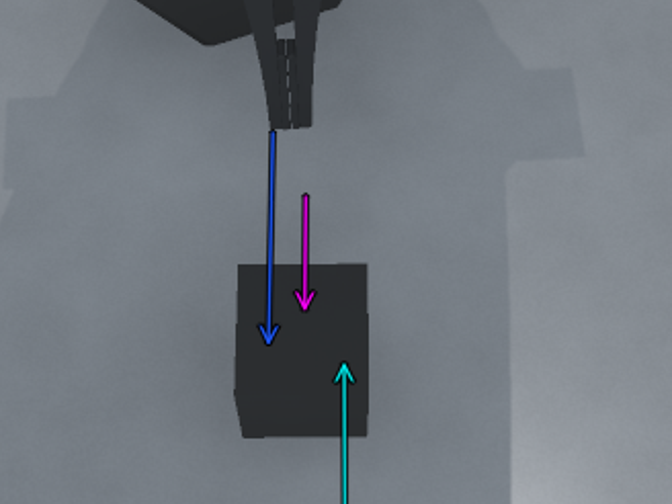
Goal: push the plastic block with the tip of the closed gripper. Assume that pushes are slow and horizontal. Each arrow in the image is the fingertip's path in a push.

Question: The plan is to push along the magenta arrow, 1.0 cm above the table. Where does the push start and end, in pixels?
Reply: From [305, 196] to [304, 308]

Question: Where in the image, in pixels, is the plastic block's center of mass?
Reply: [303, 352]

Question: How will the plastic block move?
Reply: It slides along with almost no turn.
